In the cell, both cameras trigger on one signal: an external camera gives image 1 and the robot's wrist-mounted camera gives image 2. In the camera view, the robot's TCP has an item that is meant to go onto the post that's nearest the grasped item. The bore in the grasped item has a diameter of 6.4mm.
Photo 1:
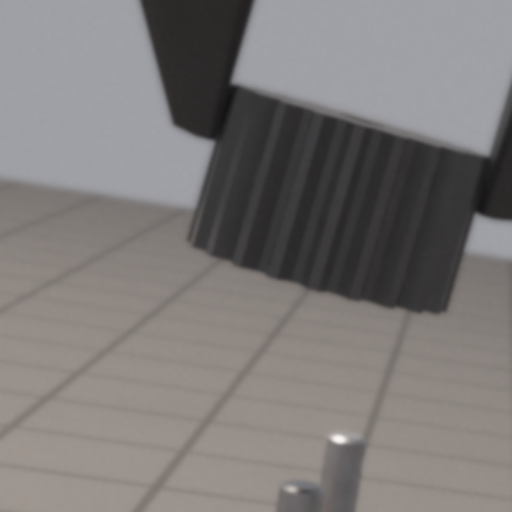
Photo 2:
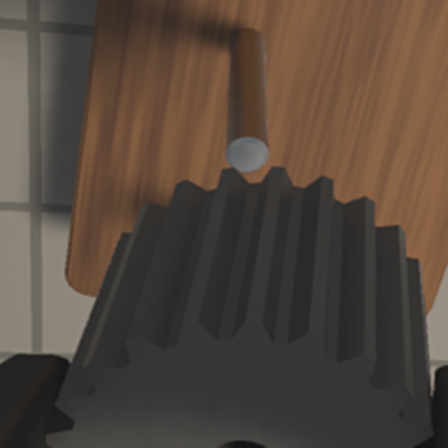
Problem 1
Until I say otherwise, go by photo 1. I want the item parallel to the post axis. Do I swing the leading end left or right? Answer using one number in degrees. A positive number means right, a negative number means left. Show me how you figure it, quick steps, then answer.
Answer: Leading end at [318, 276]
20 mm back along its center line: [360, 130]
If it were straight, that would be at [341, 126]
The difference has a component of 18.8 px right
At about 7.73 px/mm, that's 18.8 / 7.73 = 2.4 mm
Its back end leans asin(2.4 / 20) = 7° that way, so its leading end points left
Final answer: 7
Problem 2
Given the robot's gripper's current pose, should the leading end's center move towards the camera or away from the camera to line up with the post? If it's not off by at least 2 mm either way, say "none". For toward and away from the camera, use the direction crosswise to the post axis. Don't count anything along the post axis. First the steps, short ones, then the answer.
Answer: Photo 1: leading end at [318, 276], post at [303, 484]
Photo 2: leading end at [267, 294], post at [247, 157]
Let g be the gap along the axis, d the offset away from photo 1's camera, and s the offset to the right in photo 1
s ≈ -2.3 mm
In photo 1 it looks 27.2 mm out along the axis: 0.98 g + 0.22 d = 27.2
In photo 2 it looks 15.2 mm out along the axis: 0.57 g + 0.82 d - 0.02 s = 15.2
Solving: g = 28.0 mm, d = -1.0 mm
Final answer: none
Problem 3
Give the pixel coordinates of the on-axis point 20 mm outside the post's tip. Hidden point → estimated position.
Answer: [326, 337]
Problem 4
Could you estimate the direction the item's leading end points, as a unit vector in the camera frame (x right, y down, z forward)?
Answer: [-0.28, 0.96, 0.03]
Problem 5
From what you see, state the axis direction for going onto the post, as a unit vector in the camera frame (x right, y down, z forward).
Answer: [-0.17, 0.98, 0.07]
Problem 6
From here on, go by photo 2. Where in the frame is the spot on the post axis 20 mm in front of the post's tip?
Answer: [246, 253]
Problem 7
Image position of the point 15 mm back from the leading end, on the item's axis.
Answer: [251, 405]
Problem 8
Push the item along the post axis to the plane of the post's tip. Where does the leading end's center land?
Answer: [264, 151]
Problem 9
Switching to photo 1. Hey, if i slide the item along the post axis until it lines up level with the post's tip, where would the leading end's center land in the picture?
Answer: [285, 484]
